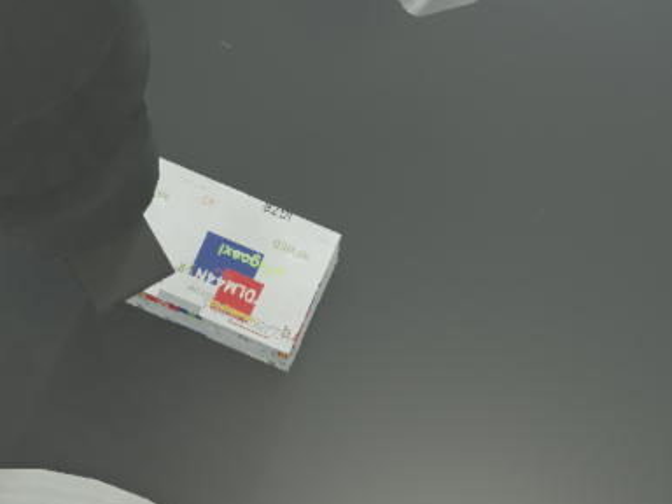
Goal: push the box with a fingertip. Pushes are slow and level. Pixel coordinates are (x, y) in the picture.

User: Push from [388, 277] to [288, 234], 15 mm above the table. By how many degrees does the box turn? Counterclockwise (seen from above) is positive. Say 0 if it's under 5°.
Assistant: 23
